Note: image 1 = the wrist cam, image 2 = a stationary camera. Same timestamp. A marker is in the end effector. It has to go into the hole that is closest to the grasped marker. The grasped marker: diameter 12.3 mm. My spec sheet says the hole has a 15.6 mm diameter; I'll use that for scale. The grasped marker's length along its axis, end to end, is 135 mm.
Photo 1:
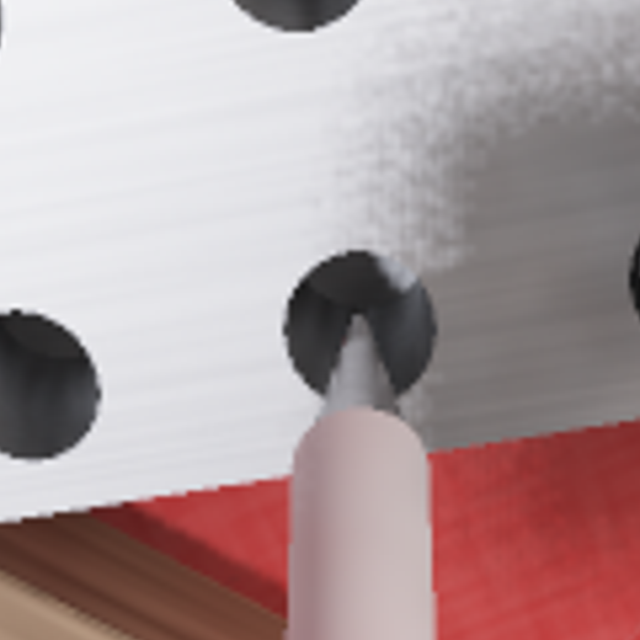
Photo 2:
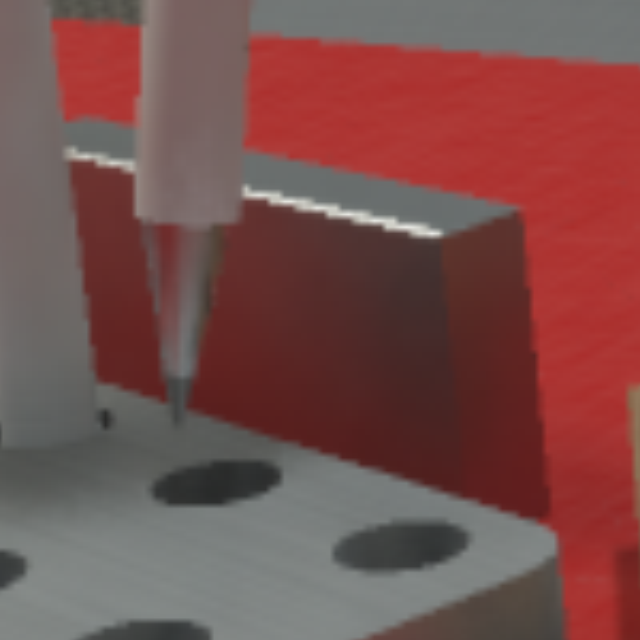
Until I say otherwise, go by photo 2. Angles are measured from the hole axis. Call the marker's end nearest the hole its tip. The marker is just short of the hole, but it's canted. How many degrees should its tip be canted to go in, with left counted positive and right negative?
-9.1°
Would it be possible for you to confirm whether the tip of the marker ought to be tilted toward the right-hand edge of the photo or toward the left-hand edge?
It ought to be tilted toward the right-hand edge.
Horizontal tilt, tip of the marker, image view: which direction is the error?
Left
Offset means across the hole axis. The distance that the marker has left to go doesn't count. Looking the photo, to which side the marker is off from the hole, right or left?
Left
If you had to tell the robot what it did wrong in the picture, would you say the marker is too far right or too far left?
I'd say it's too far left.
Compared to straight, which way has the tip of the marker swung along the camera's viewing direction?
Toward the camera
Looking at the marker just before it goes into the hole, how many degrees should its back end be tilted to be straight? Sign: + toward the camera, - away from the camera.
+4.5°
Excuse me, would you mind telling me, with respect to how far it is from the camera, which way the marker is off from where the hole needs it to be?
Too near the camera
